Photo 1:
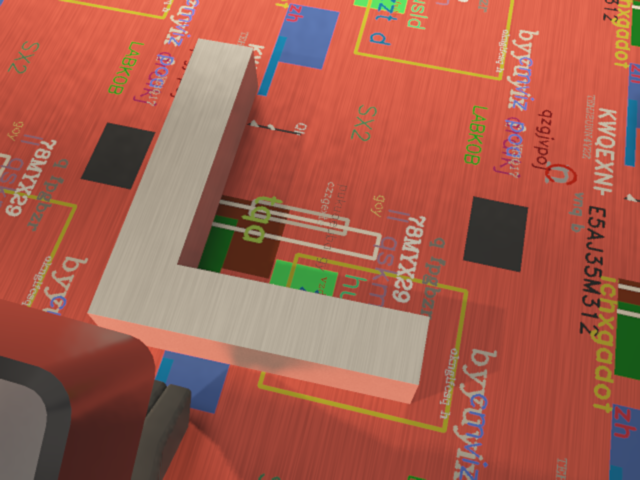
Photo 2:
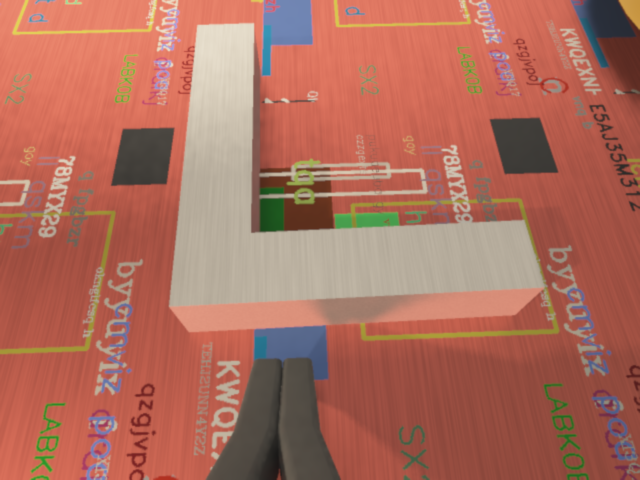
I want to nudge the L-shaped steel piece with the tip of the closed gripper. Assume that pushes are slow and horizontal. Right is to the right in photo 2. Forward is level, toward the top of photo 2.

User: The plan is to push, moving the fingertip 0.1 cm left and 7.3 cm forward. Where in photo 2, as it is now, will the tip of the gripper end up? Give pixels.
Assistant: (287, 187)

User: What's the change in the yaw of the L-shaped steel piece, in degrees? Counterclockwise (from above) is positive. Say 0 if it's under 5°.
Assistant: 0
